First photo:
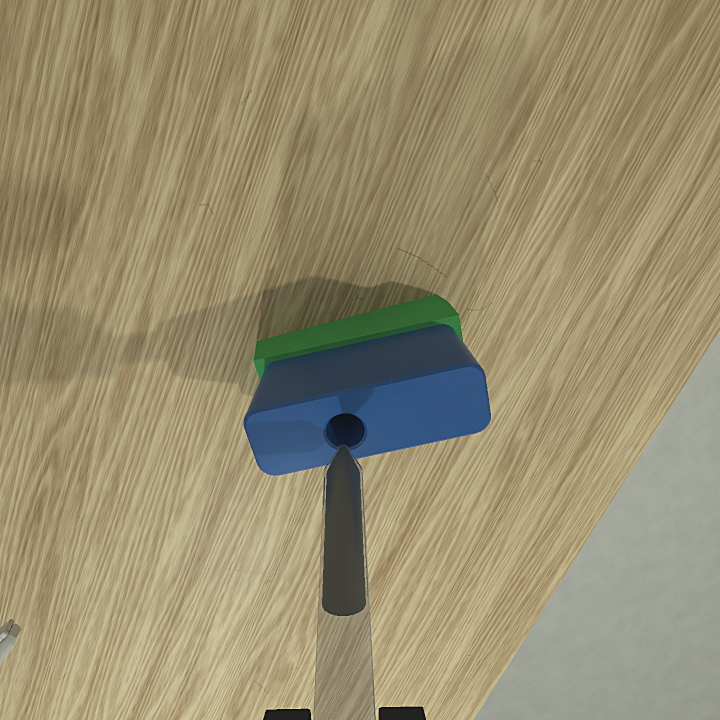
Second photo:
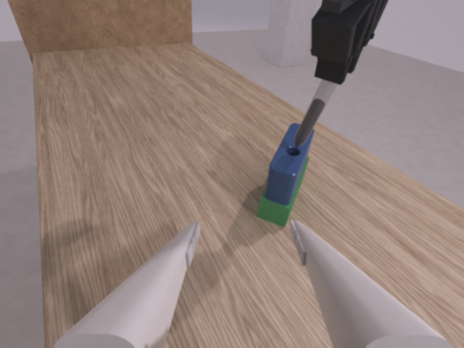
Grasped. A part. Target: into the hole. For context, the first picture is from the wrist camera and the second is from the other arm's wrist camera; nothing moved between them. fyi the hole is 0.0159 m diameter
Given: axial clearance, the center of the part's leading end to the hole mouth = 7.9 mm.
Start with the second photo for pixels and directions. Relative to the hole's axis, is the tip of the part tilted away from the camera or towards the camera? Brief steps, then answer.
Tip at (295, 147)
50 mm back along its center line: (313, 112)
If it were straight, that would be at (304, 108)
The difference has a component of 1.6 px towards the camera
At about 0.52 px/mm, that's 1.6 / 0.52 = 3.1 mm
Its rear end leans asin(3.1 / 50) = 4° that way, so its tip points away from the camera
Final answer: Away

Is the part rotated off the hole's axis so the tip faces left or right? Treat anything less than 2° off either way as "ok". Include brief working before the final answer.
Tip at (295, 147)
50 mm back along its center line: (313, 112)
If it were straight, that would be at (304, 108)
The difference has a component of 9.6 px right
At about 1.02 px/mm, that's 9.6 / 1.02 = 9.4 mm
Its rear end leans asin(9.4 / 50) = 11° that way, so its tip points left
Final answer: Left

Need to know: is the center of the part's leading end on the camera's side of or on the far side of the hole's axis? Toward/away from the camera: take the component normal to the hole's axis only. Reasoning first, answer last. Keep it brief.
The second photo: tip at (295, 147), hole at (293, 151)
The first photo: tip at (343, 447), hole at (345, 432)
Let g be the gap along the axis, d the offset away from the second photo's camera, and s the offset to the right in the second photo
s ≈ 2.1 mm
In the second photo it looks 5.1 mm out along the axis: 0.78 g + 0.63 d = 5.1
In the first photo it looks -0.8 mm across the axis (right is positive): 0.94 d + 0.34 s = -0.8
Solving: g = 7.8 mm, d = -1.6 mm
Final answer: Camera's side
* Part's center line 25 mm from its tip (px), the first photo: (343, 498)
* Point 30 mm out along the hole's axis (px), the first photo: (345, 475)
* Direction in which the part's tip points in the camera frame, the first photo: [-0.05, -0.54, 0.84]
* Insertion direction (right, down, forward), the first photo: [-0.04, -0.36, 0.93]
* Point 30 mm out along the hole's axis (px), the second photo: (297, 130)
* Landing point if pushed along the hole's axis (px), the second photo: (294, 152)
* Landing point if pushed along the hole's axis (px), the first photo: (343, 437)

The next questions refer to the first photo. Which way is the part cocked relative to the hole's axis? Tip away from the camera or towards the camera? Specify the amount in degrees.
11° towards
